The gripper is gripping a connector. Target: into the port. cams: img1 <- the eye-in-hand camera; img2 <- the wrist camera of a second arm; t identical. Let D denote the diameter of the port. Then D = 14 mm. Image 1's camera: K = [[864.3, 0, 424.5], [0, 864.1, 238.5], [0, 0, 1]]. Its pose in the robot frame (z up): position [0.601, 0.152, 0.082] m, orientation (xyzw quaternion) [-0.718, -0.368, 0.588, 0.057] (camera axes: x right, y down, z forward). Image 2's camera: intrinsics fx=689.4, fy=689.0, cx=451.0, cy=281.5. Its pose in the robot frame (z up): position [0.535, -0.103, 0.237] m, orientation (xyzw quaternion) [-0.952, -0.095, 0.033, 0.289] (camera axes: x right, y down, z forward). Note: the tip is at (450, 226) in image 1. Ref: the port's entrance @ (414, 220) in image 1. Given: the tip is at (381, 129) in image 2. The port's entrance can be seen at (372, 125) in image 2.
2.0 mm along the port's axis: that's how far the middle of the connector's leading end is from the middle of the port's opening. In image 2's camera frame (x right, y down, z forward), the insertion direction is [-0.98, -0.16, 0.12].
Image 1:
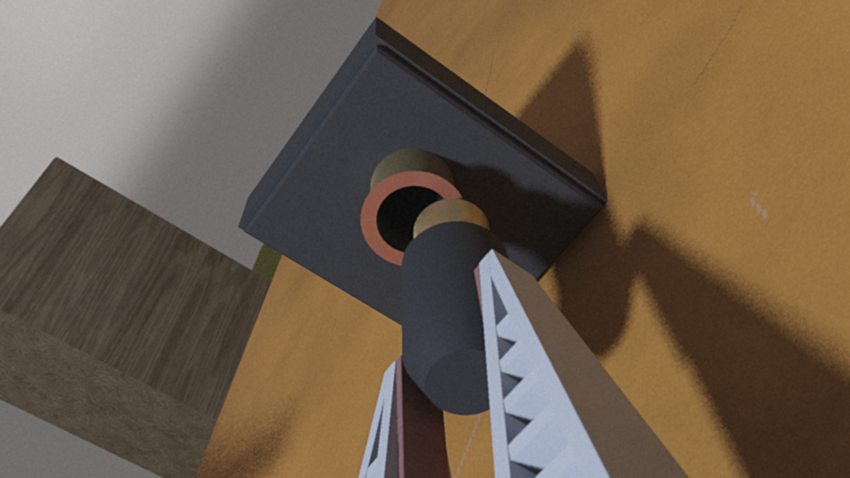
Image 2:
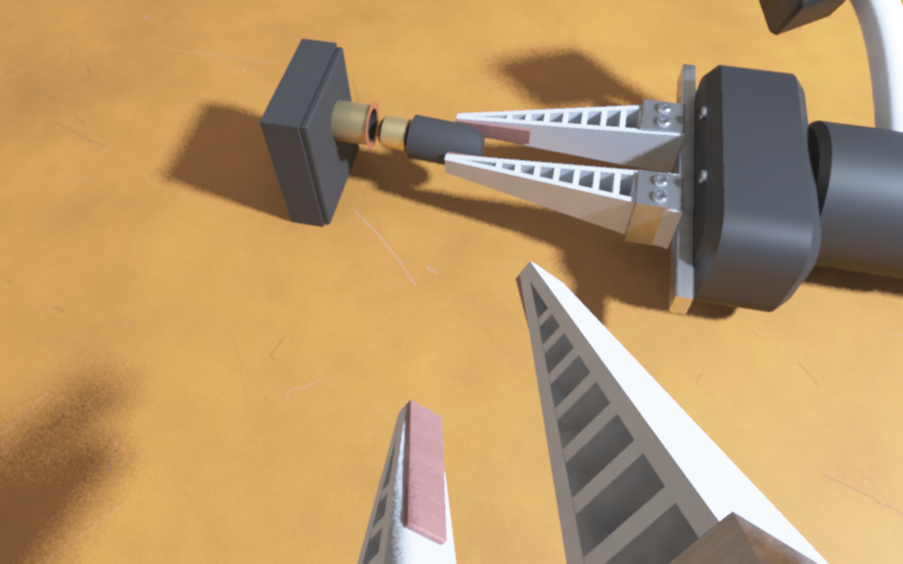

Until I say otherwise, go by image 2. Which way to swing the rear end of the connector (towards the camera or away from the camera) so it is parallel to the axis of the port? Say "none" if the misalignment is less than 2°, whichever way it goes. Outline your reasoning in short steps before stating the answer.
If it were straight, the connector would be seen about 76° from end-on
It's seen about 75° from end-on
Its rear end leans 76 - 75 = 1° towards the camera, so its tip points away from the camera
Final answer: none

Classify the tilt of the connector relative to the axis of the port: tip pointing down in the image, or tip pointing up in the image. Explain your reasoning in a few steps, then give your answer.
Tip at (381, 129)
30 mm back along its center line: (449, 143)
If it were straight, that would be at (450, 139)
The difference has a component of 4.0 px down in the image
At about 2.44 px/mm, that's 4.0 / 2.44 = 1.6 mm
Its rear end leans asin(1.6 / 30) = 3° that way, so its tip points up in the image
Final answer: up

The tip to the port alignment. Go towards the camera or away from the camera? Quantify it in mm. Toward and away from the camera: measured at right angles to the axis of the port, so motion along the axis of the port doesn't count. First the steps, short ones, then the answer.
Image 2: tip at (381, 129), port at (372, 125)
Image 1: tip at (450, 226), port at (414, 220)
Let g be the gap along the axis, d the offset away from image 2's camera, and s the offset downward in image 2
s ≈ 1.4 mm
In image 2 it looks 3.7 mm out along the axis: 0.97 g + 0.26 d = 3.7
In image 1 it looks 6.6 mm across the axis (right is positive): 1.0 d + 0.1 s = 6.6
Solving: g = 2.1 mm, d = 6.5 mm
Final answer: 6.5 mm towards

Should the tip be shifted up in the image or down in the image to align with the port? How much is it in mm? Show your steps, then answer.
Tip at (381, 129), port at (372, 125)
Gap along the axis ≈ 2.0 mm
Pushed straight in, it lands at (376, 129)
Its miss has a component of 3.4 px down in the image
Scale that way ≈ 2.44 px/mm
Offset = 3.4 / 2.44 = 1.4 mm
Final answer: 1.4 mm up
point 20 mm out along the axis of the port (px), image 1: (417, 274)
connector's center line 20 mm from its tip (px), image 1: (457, 287)
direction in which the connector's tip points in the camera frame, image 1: [-0.03, -0.51, 0.86]
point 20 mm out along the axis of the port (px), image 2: (419, 131)
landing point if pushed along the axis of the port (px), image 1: (450, 221)

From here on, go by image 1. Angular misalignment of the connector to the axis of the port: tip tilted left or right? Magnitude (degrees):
1° right
